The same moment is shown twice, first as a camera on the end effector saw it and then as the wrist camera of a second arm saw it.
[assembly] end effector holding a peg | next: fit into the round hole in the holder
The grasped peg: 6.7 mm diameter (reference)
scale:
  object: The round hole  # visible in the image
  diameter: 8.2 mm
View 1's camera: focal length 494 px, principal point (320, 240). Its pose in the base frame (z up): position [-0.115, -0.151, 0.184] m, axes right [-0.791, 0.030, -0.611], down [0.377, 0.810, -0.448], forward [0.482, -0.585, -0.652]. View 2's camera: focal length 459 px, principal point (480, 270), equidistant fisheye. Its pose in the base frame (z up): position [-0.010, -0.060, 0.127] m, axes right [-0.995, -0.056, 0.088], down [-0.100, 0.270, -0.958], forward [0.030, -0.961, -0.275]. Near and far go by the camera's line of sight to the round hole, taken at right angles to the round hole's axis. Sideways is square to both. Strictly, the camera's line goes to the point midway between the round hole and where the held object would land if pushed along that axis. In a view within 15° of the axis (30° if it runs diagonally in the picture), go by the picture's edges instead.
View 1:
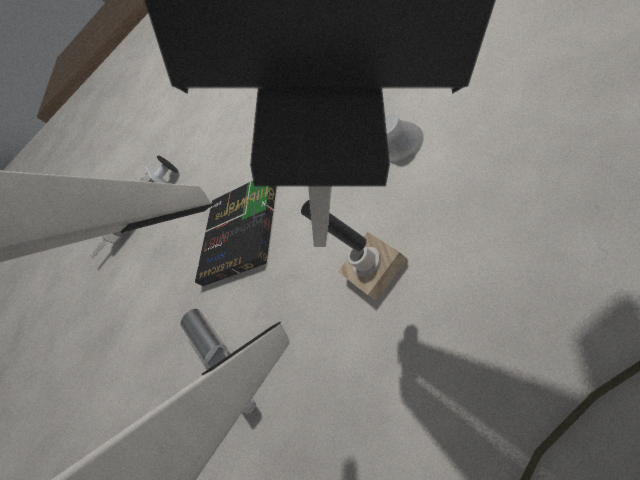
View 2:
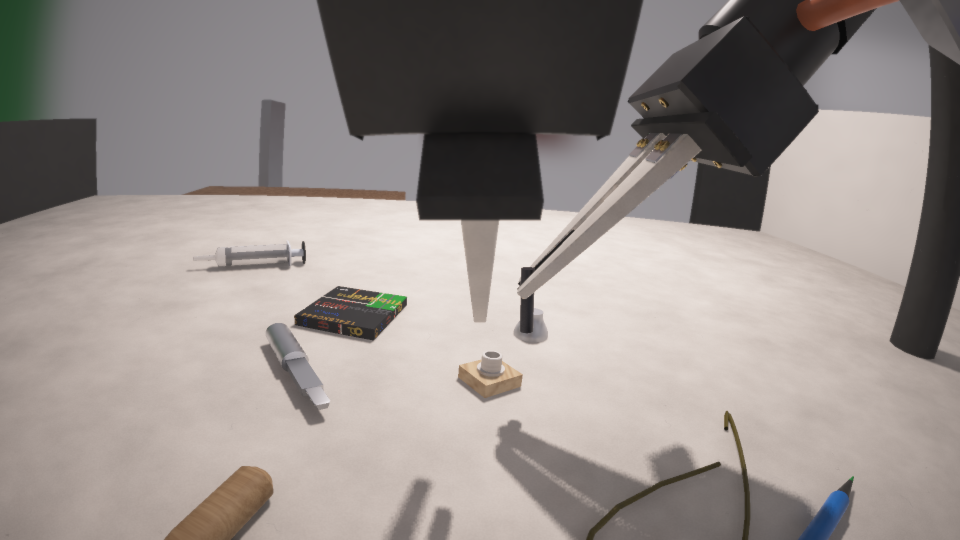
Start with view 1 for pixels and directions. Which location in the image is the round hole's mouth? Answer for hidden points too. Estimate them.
(356, 253)

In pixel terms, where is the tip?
(360, 244)

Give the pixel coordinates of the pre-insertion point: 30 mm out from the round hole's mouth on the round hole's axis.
(317, 224)

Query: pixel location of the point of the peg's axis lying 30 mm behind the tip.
(310, 209)

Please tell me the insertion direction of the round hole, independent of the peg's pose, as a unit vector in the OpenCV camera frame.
[0.61, 0.45, 0.65]

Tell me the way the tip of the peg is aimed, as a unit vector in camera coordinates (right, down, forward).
[0.68, 0.45, 0.58]

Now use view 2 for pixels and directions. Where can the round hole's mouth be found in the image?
(492, 354)

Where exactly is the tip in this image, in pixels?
(526, 330)

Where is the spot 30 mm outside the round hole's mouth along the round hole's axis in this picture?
(498, 302)

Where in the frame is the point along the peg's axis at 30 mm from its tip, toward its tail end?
(527, 272)

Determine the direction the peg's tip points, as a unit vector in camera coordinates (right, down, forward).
[0.00, 0.97, 0.23]

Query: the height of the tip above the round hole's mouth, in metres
0.021 m

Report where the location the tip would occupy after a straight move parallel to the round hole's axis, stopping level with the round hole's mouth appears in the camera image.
(521, 368)

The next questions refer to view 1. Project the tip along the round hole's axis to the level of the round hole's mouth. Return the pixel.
(387, 265)

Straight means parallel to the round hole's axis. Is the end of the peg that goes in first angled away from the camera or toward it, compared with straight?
toward

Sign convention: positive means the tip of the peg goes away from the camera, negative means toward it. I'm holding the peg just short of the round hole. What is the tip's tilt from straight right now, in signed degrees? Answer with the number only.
-5

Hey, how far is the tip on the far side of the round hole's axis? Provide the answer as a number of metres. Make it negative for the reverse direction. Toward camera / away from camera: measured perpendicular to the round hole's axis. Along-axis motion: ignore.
-0.019

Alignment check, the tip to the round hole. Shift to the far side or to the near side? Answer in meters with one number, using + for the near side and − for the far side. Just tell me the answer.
-0.019

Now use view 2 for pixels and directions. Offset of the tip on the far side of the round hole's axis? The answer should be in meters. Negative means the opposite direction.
-0.012
